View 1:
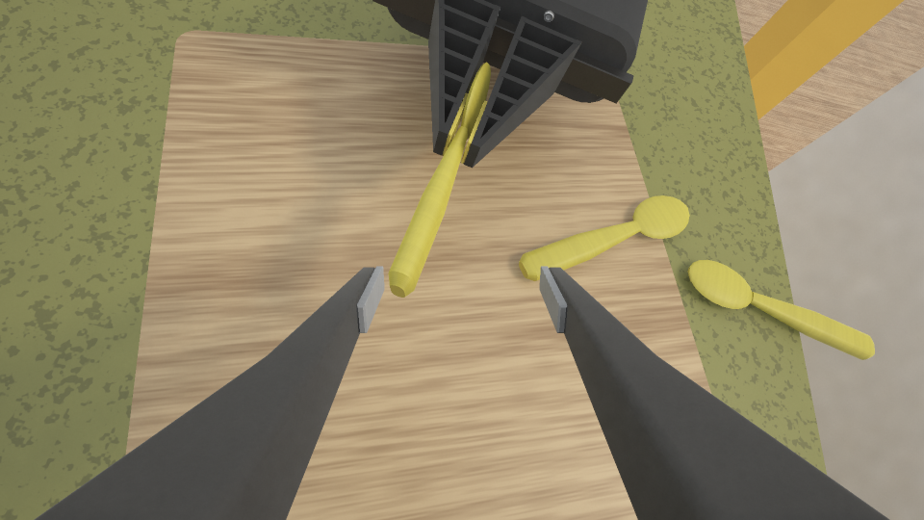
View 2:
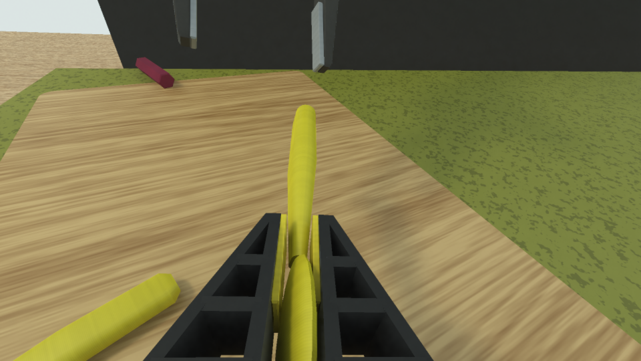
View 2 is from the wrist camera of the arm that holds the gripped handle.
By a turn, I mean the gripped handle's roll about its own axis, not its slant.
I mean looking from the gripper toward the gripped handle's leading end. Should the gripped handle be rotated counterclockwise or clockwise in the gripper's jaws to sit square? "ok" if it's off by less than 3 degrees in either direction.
Counterclockwise
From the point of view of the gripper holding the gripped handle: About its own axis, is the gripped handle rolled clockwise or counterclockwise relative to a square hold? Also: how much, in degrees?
Clockwise, 13 degrees
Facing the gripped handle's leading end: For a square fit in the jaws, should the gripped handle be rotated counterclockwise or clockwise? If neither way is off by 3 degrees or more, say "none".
Clockwise
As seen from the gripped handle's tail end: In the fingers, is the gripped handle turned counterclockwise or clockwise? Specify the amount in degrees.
Clockwise, 13 degrees
